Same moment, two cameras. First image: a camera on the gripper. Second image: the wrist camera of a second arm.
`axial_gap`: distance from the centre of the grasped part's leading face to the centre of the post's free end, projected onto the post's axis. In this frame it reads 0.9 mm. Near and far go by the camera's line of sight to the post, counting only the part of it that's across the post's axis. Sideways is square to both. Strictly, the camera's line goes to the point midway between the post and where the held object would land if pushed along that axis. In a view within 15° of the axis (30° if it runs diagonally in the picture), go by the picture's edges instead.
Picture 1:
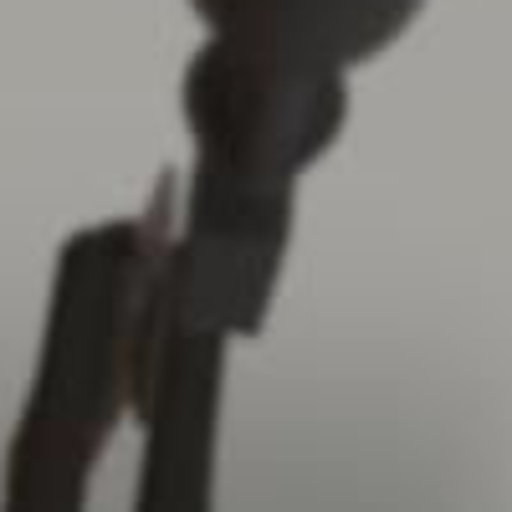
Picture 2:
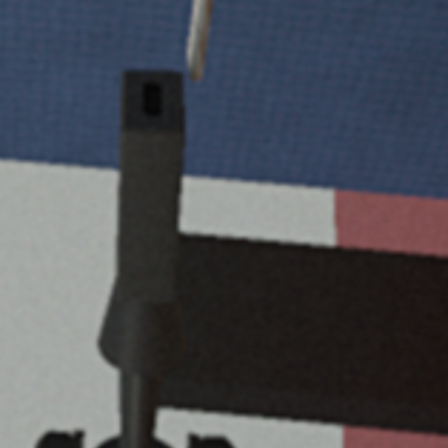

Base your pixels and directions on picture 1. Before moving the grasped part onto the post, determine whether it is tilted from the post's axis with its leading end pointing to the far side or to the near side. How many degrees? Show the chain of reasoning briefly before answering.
If it were straight, the grasped part would be seen about 15° from end-on
It's seen about 18° from end-on
Its back end leans 18 - 15 = 3° to the far side, so its leading end points to the near side
=> near side, 3°
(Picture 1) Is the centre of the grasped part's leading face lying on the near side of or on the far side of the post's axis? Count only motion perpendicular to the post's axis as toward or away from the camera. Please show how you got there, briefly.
Picture 1: leading end at (222, 266), post at (170, 198)
Picture 2: leading end at (152, 98), post at (194, 68)
Let g be the gap along the axis, d the offset away from picture 1's camera, and s the offset to the right in picture 1
s ≈ 5.1 mm
In picture 1 it looks -2.5 mm out along the axis: 0.27 g + 0.96 d - 0.05 s = -2.5
In picture 2 it looks 3.1 mm out along the axis: 0.86 g - 0.44 d + 0.24 s = 3.1
Solving: g = 0.9 mm, d = -2.6 mm
=> near side
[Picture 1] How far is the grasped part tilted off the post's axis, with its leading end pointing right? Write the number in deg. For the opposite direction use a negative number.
5
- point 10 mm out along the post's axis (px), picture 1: (188, 159)
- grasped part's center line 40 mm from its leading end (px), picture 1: (280, 32)
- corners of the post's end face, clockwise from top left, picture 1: (162, 161), (181, 163), (177, 236), (158, 235)
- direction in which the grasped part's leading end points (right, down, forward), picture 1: [0.02, 0.25, 0.97]
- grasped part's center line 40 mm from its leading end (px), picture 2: (138, 404)
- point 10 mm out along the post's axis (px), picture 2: (181, 159)
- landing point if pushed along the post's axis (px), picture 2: (153, 90)
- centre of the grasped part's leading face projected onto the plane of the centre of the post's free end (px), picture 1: (220, 269)
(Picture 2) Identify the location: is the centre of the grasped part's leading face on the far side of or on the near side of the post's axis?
near side
